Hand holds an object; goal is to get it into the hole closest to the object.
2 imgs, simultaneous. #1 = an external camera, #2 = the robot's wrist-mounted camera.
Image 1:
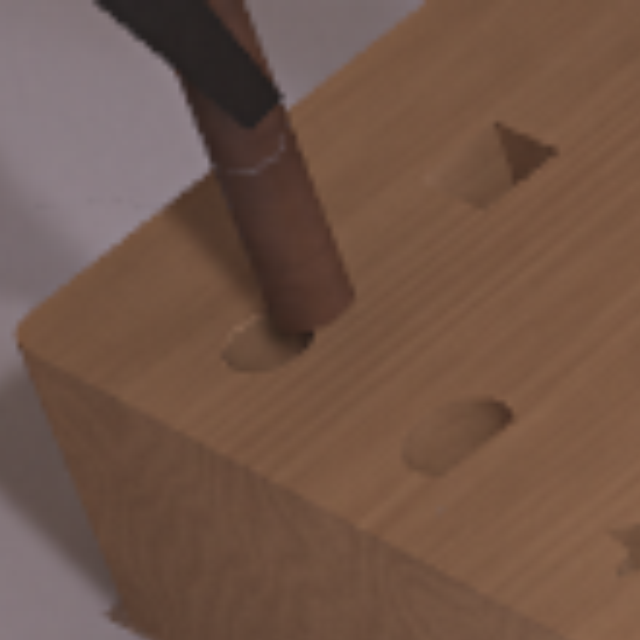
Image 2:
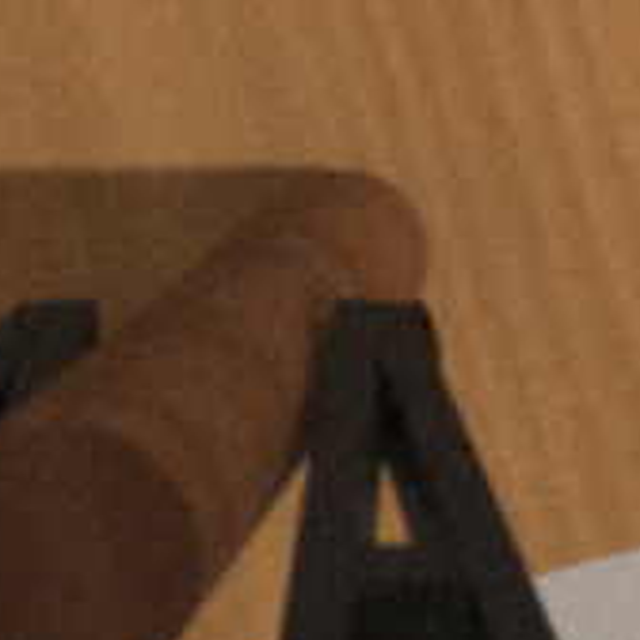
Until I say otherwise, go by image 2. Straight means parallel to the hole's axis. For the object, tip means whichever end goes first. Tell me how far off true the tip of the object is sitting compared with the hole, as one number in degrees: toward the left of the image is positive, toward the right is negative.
-5°

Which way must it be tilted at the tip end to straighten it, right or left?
left

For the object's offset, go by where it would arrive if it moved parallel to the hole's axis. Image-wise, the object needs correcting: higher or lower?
Lower

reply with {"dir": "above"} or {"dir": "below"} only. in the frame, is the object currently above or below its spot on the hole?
{"dir": "above"}

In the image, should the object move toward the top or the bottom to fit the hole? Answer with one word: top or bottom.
bottom
